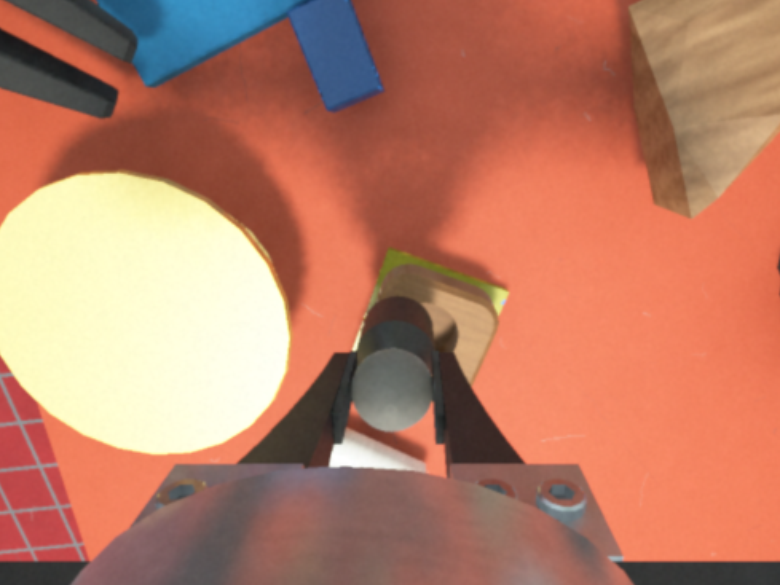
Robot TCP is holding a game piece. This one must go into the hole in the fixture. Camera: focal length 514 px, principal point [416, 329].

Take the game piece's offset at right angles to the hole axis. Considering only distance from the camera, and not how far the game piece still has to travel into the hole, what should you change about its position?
Move it farther from the camera

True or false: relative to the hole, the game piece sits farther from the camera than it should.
False

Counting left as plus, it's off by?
7.7 mm

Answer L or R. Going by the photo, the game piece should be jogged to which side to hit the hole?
R

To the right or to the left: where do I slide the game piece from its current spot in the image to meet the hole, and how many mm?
To the right, 7.7 mm
